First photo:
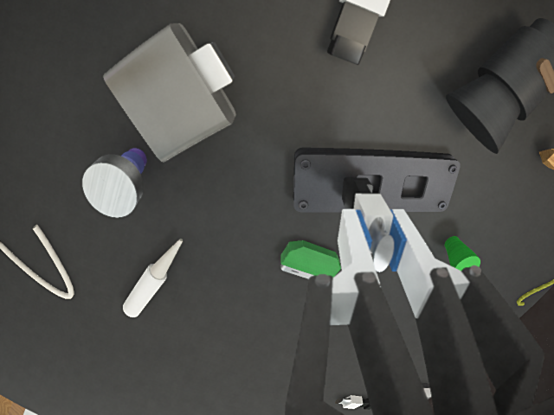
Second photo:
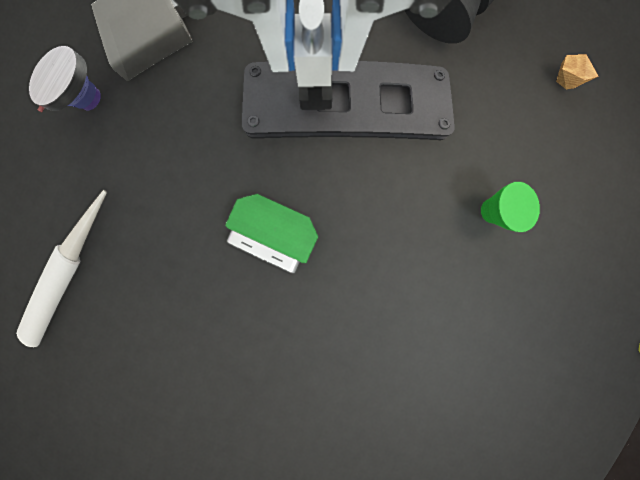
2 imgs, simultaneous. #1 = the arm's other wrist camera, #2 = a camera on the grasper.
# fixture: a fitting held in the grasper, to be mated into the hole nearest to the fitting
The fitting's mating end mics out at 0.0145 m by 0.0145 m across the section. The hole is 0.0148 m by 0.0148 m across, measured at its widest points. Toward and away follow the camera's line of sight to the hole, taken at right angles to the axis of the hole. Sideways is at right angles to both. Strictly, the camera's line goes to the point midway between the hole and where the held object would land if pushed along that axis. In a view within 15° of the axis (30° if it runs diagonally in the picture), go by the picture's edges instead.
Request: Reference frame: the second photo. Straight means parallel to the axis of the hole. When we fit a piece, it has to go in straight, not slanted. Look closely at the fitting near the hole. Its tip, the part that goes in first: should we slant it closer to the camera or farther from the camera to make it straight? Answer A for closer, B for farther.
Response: B

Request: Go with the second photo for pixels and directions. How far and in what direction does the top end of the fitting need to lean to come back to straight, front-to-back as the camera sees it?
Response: 5° toward the camera

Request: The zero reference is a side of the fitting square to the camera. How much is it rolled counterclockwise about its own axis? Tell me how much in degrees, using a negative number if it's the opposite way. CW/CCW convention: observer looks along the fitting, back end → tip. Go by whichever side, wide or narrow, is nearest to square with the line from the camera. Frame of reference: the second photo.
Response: -2

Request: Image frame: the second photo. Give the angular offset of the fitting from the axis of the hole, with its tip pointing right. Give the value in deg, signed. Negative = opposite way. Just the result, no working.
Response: 2

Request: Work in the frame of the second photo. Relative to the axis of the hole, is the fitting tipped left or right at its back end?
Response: left

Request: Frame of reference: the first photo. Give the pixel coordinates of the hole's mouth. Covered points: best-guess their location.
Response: x=368, y=187

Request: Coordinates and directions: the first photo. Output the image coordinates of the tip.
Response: x=354, y=188

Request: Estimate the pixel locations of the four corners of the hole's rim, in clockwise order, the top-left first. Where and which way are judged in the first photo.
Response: x=357, y=175, x=382, y=175, x=377, y=198, x=354, y=197

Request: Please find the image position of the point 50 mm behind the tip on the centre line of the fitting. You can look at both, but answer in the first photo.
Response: x=376, y=237

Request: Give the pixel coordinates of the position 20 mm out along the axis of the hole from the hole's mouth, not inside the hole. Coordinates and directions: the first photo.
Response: x=377, y=206

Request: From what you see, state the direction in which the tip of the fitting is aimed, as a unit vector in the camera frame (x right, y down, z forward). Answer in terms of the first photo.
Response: [0.03, -0.47, 0.88]

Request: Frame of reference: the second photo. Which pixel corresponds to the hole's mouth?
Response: x=333, y=96

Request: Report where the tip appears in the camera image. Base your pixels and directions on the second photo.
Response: x=316, y=96

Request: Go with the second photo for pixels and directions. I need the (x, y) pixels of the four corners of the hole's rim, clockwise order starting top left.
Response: x=317, y=82, x=348, y=82, x=349, y=111, x=317, y=110

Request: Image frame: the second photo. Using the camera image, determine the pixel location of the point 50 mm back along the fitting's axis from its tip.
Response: x=312, y=30

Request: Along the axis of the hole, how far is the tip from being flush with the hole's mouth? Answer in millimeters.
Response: 1.0 mm

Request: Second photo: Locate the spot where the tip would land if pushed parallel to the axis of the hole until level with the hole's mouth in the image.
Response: x=316, y=97

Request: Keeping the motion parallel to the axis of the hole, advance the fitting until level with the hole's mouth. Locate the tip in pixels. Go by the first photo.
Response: x=354, y=187
